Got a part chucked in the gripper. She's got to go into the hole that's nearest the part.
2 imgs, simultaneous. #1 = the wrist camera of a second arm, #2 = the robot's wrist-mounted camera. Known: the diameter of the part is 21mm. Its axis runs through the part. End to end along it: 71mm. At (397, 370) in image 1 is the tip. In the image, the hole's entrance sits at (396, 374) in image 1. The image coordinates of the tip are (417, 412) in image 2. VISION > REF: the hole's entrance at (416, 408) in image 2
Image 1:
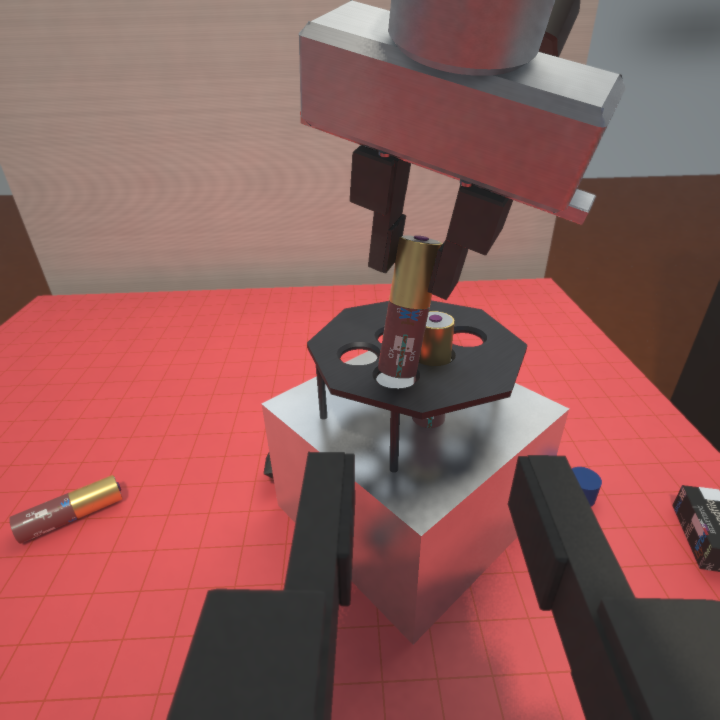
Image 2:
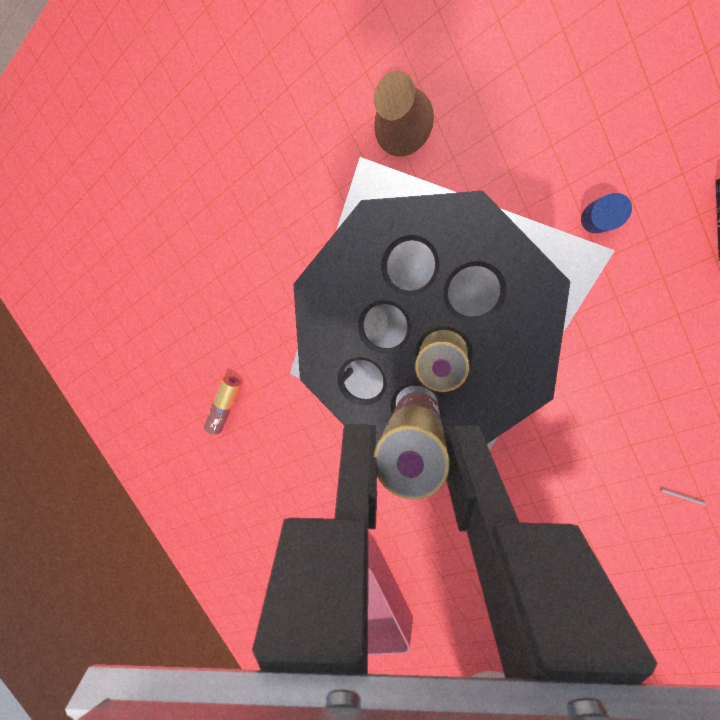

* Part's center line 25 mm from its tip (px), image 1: (405, 326)
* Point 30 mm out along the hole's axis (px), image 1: (397, 325)
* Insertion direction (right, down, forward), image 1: [0.02, 0.85, 0.53]
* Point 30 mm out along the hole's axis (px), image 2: (408, 436)
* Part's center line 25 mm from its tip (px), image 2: (415, 425)
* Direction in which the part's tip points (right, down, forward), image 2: [0.20, -0.04, 0.98]
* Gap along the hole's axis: 3.3 mm
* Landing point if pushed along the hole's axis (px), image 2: (418, 410)
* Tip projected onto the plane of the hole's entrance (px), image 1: (396, 375)
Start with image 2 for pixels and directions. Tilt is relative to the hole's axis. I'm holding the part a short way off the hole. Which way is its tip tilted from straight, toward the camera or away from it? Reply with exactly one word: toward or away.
away
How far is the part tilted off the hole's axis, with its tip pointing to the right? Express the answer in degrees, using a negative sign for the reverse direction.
-1
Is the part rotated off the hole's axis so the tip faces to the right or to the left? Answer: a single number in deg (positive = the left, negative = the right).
1
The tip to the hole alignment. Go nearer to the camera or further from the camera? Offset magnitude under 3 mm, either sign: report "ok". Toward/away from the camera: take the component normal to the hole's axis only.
ok
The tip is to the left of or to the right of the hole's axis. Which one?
Right
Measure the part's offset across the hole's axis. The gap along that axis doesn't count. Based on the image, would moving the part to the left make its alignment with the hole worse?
No
